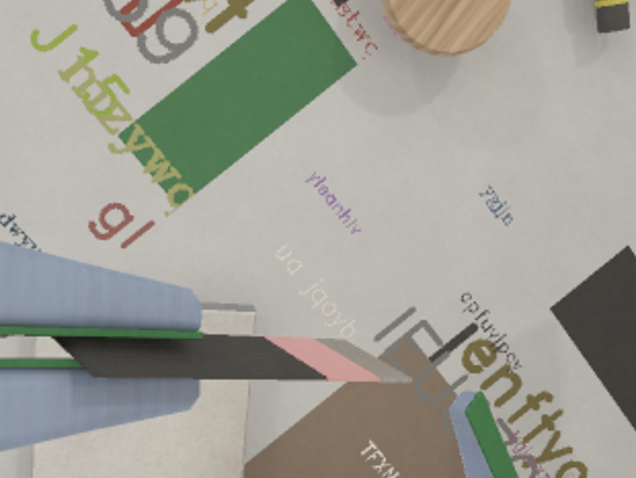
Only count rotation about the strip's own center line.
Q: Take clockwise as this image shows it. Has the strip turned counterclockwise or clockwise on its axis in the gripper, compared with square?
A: Clockwise
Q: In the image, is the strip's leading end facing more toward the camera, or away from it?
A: Away
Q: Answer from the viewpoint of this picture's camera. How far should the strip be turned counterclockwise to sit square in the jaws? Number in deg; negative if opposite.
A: 19
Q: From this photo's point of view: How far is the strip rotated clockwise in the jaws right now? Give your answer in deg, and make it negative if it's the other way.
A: 19
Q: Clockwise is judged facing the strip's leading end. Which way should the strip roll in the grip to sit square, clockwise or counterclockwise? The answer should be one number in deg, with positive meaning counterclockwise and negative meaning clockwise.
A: -19
